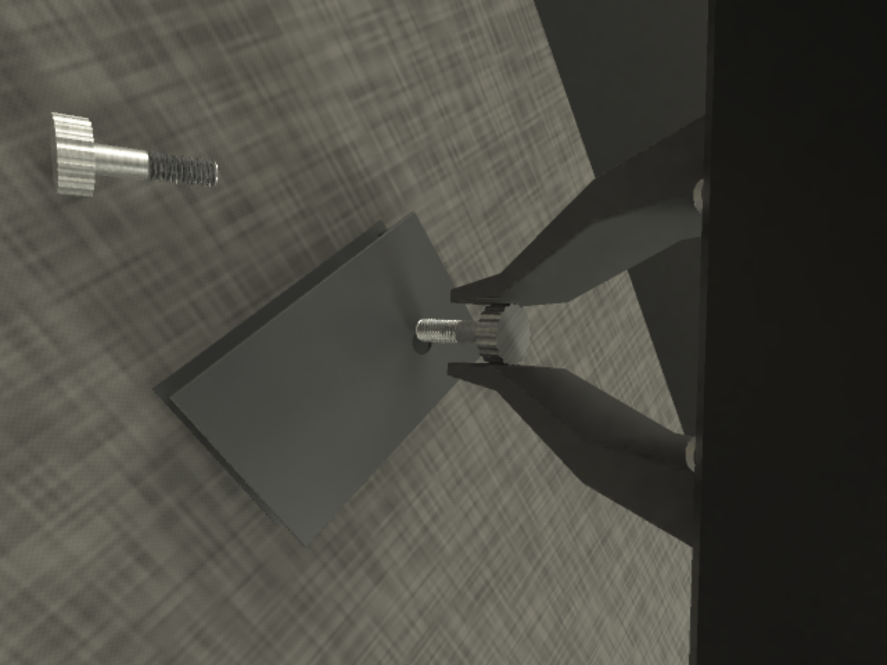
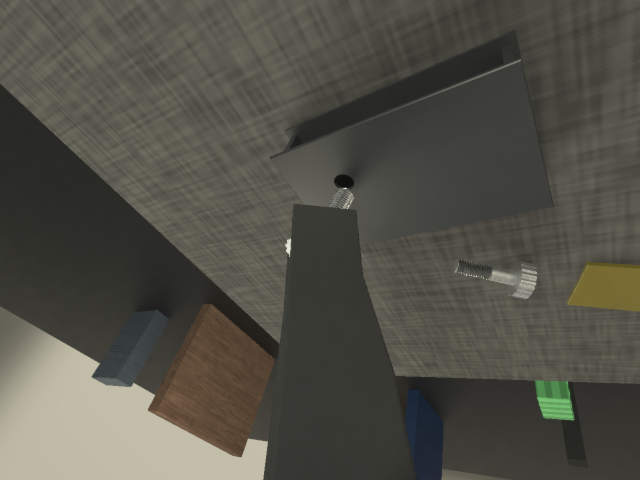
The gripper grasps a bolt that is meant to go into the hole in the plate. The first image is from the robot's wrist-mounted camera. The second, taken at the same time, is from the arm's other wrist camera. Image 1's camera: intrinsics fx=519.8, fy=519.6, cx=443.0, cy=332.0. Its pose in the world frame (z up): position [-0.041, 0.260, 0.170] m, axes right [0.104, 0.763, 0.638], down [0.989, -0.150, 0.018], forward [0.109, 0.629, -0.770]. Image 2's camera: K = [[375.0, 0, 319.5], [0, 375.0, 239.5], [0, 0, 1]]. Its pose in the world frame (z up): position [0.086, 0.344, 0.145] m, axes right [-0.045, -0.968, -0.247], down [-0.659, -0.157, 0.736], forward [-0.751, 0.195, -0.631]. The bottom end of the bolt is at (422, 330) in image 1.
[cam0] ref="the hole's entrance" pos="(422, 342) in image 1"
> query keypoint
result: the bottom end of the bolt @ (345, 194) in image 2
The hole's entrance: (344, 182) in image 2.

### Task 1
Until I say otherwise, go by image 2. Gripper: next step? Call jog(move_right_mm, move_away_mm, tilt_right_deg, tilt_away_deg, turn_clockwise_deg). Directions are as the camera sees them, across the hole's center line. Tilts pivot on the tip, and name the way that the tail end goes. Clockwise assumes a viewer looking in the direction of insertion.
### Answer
jog(-2.1, -4.2, 10, 1, 0)
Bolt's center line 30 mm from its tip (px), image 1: (493, 333)
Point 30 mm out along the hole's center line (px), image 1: (480, 345)
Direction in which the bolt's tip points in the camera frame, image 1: [-0.76, -0.04, 0.65]
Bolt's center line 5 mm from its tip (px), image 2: (340, 201)
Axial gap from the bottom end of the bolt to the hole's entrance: 3 mm
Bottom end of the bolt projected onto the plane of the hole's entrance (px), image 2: (346, 190)
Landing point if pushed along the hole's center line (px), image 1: (418, 330)
